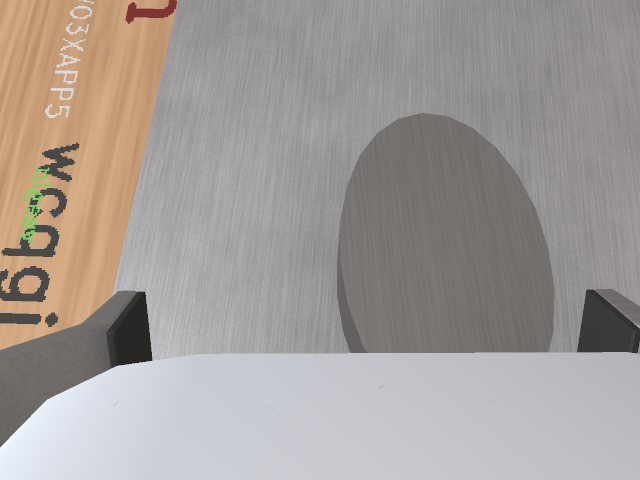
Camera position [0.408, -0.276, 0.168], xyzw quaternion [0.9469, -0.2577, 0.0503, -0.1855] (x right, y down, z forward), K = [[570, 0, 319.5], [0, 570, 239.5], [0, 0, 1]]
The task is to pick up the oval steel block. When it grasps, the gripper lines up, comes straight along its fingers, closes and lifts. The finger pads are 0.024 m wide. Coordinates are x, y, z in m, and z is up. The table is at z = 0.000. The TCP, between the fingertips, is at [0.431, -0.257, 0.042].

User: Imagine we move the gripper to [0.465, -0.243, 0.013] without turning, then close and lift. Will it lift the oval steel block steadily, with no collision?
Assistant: Yes

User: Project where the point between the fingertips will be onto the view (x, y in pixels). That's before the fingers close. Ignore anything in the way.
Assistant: [430, 257]

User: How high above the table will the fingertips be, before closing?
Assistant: 0.013 m

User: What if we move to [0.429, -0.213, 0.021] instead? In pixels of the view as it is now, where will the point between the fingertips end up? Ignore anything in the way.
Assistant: [269, 224]

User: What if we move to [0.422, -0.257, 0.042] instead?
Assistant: [331, 359]

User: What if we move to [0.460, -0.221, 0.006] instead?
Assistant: [372, 216]

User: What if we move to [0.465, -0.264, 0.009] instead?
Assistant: [469, 324]

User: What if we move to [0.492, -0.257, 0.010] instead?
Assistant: [533, 257]

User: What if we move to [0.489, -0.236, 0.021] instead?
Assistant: [489, 191]
